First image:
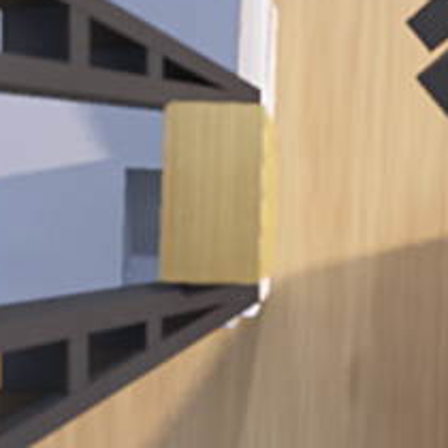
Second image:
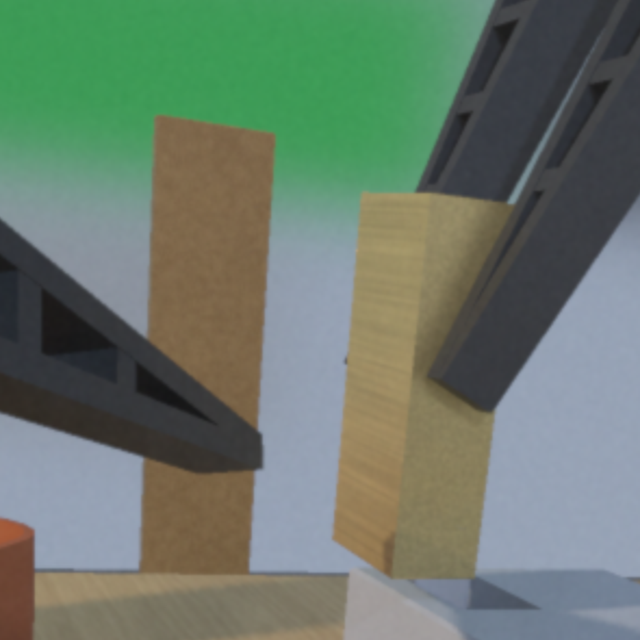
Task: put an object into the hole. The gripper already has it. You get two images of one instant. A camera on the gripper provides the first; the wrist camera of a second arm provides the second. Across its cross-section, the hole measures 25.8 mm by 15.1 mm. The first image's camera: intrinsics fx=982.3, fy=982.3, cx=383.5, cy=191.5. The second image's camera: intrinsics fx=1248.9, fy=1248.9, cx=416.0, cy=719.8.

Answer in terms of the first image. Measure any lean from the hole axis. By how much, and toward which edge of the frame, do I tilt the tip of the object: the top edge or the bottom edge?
2° toward the top edge
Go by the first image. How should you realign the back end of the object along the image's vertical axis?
Tilt it down
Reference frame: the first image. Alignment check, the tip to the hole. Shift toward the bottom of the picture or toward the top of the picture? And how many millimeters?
6.3 mm down
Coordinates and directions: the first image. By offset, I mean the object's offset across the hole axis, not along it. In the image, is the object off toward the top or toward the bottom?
Top
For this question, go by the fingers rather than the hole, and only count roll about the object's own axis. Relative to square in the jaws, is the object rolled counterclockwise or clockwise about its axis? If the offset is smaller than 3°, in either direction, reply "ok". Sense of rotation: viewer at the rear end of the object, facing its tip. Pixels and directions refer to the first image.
ok
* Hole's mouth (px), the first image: [162, 234]
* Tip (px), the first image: [240, 202]
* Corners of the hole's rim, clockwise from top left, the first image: [124, 167], [203, 169], [199, 301], [120, 300]
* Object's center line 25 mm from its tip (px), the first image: [229, 198]
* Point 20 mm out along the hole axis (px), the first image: [143, 239]
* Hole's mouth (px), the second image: [465, 590]
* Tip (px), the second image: [400, 558]
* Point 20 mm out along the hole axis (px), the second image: [479, 470]
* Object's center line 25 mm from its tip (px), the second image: [417, 395]
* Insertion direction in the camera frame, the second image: [-0.10, 0.95, 0.31]
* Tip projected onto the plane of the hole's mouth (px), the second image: [396, 600]
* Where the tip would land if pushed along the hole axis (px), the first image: [243, 202]
